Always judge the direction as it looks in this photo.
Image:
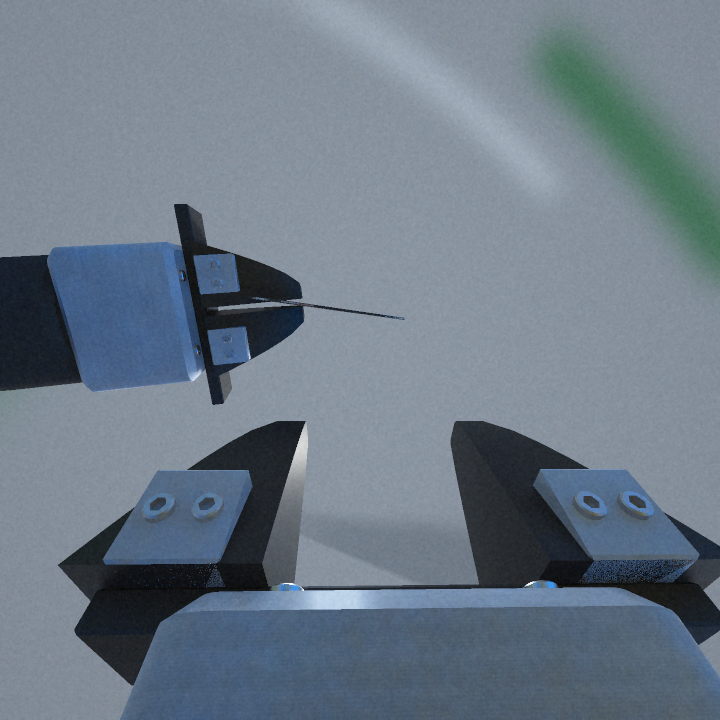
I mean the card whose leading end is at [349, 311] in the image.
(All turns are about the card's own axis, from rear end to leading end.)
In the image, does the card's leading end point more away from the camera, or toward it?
toward

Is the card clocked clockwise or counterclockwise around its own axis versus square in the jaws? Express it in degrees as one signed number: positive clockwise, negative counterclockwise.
14

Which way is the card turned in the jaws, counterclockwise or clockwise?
clockwise
